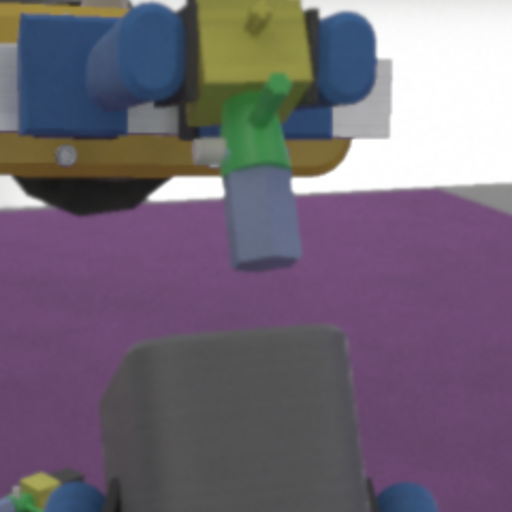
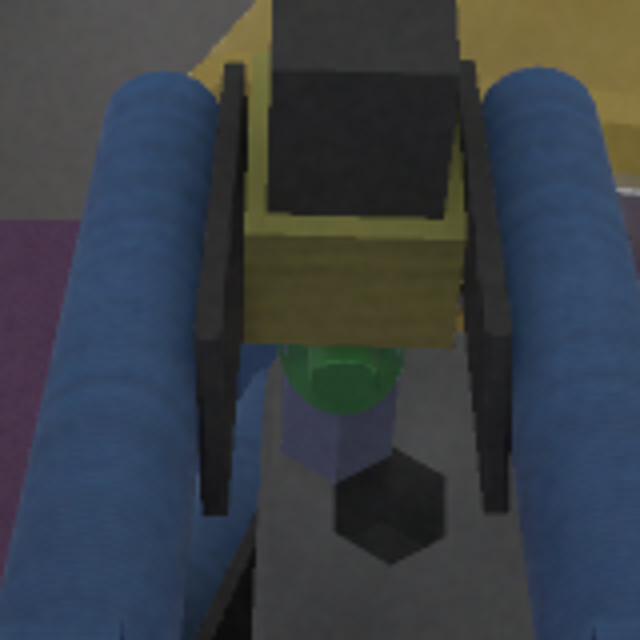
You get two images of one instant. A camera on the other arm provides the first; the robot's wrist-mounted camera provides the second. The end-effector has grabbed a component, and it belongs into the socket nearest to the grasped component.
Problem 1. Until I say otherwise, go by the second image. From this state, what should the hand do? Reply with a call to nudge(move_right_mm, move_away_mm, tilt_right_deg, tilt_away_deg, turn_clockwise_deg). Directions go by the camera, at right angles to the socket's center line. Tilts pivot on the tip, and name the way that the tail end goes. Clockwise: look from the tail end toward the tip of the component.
nudge(4.6, 0.5, 0, 1, 1)
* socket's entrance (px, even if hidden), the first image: (239, 349)
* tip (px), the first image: (266, 264)
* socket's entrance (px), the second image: (390, 503)
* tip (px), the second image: (335, 427)
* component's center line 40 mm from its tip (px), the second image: (360, 65)
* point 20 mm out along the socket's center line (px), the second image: (405, 351)
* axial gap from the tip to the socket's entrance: 10.4 mm
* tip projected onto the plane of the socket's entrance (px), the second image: (330, 503)
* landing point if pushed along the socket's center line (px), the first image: (276, 346)
